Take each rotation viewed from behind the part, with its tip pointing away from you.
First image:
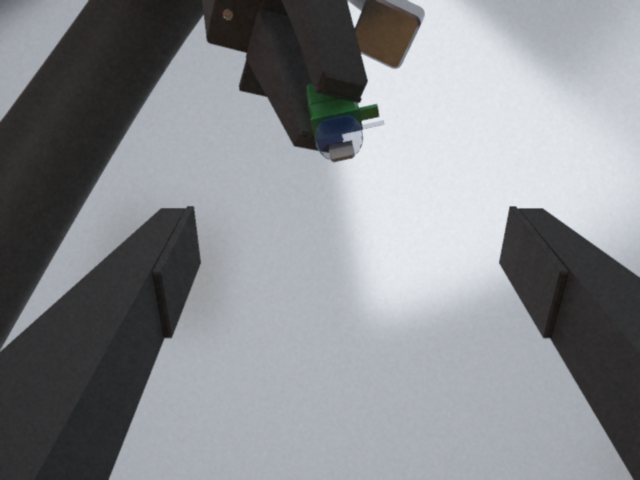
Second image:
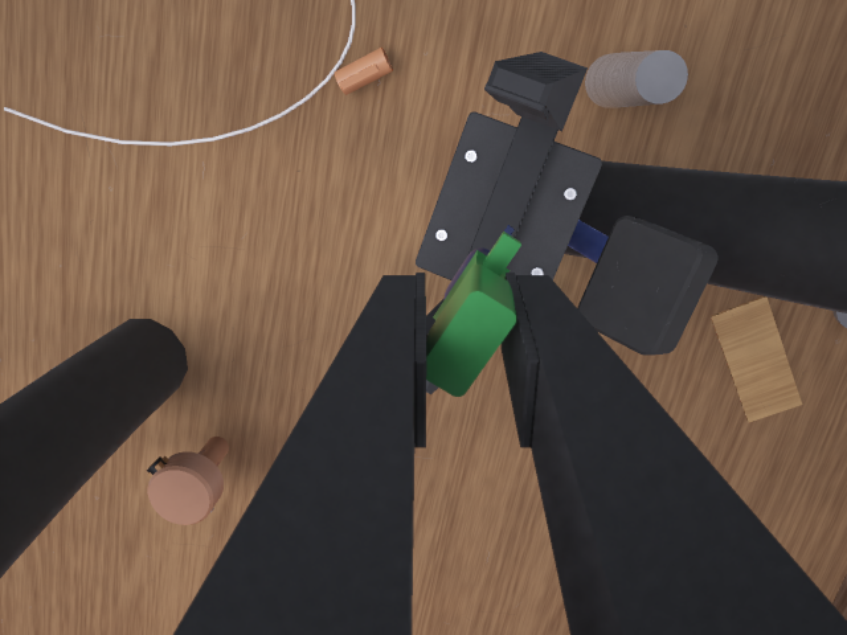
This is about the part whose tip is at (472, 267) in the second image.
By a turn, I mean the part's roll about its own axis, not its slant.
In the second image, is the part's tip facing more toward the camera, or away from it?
away
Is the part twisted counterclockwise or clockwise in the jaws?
clockwise
